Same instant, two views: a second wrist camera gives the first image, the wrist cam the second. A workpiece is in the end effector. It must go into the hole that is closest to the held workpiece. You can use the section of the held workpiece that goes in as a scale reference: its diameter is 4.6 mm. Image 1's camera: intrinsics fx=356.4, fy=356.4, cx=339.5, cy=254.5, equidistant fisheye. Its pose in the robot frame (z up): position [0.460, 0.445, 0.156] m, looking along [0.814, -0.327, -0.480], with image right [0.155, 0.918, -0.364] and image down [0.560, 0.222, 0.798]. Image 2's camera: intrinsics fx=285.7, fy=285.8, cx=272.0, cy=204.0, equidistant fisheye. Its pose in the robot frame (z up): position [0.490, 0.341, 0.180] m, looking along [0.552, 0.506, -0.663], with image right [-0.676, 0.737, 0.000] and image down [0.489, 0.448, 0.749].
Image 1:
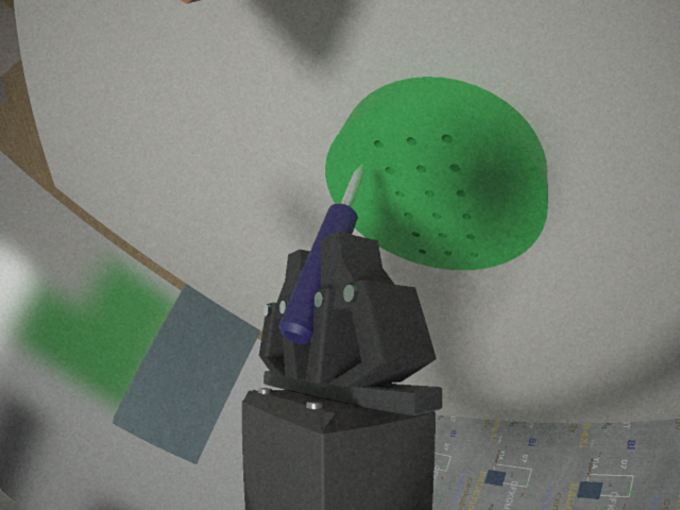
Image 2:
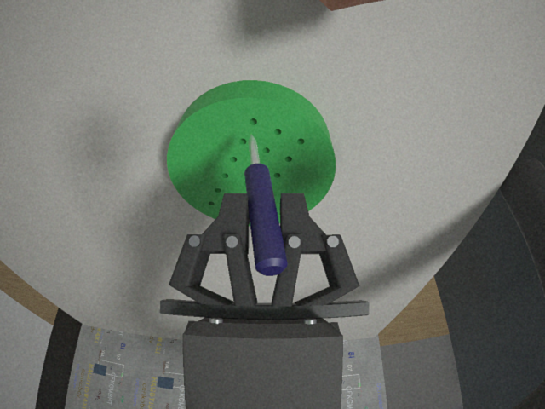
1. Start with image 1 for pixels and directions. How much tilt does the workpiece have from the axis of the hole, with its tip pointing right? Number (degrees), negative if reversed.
-3
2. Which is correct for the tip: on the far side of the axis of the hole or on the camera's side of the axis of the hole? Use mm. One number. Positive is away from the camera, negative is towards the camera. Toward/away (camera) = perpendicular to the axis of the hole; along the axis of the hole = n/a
-0.9
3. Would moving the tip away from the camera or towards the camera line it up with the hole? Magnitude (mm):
Away, 0.9 mm
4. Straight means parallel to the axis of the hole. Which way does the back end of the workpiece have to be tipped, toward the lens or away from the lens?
Away from the lens
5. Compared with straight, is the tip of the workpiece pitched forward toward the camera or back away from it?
The tip is pitched back away from the camera.
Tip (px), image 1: [362, 165]
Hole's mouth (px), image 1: [378, 144]
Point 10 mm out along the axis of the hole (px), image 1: [372, 157]
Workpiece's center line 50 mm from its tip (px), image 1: [329, 249]
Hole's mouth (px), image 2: [253, 121]
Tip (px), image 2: [251, 134]
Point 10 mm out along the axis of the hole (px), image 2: [252, 130]
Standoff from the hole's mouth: 18.3 mm
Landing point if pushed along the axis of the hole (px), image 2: [252, 118]
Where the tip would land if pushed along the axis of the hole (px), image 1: [374, 140]
